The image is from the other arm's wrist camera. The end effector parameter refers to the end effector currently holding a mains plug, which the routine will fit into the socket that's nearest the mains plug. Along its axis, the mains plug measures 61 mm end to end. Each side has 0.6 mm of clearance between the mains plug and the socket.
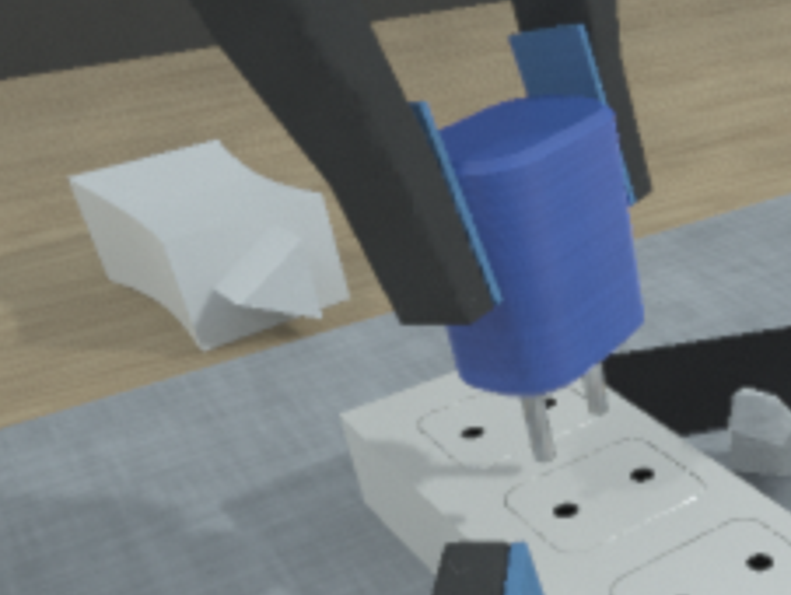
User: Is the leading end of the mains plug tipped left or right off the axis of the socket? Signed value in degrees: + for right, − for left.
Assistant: 3
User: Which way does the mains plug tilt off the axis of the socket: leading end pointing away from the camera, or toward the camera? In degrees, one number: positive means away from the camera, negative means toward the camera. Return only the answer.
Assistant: -2
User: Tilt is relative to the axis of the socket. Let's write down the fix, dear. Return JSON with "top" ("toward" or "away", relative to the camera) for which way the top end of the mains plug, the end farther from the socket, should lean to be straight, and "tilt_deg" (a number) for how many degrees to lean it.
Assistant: {"top": "toward", "tilt_deg": 2}
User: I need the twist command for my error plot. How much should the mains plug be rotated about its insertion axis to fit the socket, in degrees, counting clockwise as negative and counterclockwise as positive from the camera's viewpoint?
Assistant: -23°
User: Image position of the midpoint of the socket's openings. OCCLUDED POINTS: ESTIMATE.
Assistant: (604, 492)
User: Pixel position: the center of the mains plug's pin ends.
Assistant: (573, 434)
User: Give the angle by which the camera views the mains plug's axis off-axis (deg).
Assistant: 60
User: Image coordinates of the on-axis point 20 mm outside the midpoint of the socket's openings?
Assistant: (593, 410)
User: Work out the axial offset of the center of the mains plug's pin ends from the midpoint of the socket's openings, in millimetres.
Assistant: 15
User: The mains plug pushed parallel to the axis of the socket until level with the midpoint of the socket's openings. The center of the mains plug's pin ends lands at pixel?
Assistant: (581, 492)
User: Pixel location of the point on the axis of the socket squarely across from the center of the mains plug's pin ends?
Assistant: (596, 434)
